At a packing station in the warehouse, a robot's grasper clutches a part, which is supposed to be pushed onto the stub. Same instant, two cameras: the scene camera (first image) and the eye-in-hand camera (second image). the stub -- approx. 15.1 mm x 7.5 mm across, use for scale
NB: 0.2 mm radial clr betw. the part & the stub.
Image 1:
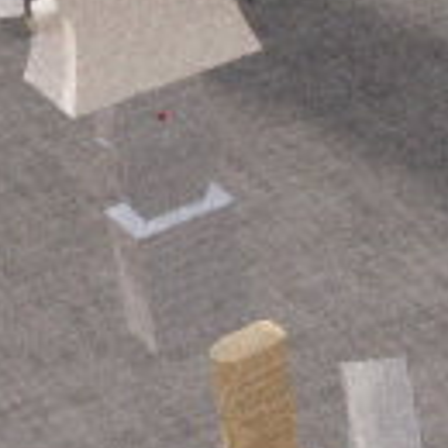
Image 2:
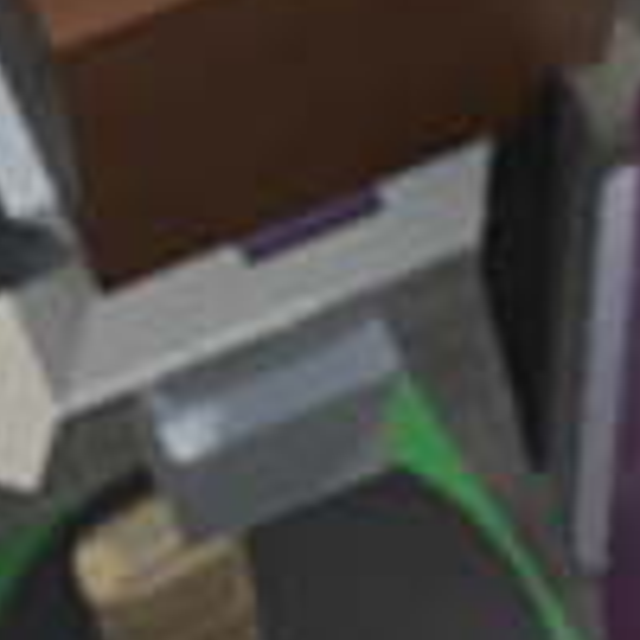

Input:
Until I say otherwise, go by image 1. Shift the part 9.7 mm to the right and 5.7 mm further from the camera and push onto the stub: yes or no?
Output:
No. Turn the part 6 deg anticlockwise, as seen from its rear end. Then make that move, and guide it straight on.

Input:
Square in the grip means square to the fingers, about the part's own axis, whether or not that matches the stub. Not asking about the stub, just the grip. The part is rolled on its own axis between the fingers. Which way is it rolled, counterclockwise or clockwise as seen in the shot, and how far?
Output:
Counterclockwise, 26°

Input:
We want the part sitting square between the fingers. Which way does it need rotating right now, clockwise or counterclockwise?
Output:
It needs rotating clockwise, by 26°.

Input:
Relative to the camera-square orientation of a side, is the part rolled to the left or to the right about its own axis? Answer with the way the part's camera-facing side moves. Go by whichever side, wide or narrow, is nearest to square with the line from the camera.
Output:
Right

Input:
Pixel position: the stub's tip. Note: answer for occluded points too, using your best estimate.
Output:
(246, 334)

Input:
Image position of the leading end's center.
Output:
(190, 321)

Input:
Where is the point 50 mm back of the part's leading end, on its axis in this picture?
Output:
(147, 78)

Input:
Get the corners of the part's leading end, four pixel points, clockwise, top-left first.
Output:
(126, 327), (220, 288), (253, 316), (159, 356)

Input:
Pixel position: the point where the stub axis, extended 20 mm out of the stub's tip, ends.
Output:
(234, 241)

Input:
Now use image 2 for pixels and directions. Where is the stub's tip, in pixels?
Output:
(155, 535)

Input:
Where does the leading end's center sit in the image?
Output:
(264, 450)

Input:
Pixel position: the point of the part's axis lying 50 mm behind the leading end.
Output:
(254, 224)

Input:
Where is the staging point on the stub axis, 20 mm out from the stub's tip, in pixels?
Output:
(136, 469)

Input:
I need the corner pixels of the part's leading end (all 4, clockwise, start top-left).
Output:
(134, 434), (338, 348), (394, 466), (187, 555)

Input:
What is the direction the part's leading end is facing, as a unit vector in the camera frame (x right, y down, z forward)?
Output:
[0.02, 0.44, 0.90]

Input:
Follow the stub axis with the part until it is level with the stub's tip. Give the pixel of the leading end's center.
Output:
(267, 475)

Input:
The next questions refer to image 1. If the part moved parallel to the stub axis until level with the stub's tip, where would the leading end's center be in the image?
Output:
(195, 357)
